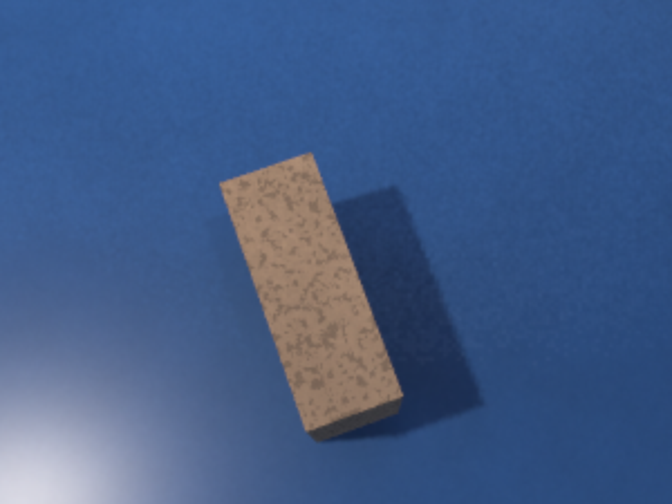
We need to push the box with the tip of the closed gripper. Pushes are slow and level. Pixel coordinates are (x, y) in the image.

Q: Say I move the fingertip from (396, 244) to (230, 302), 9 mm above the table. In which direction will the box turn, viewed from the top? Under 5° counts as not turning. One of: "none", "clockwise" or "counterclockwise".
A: counterclockwise
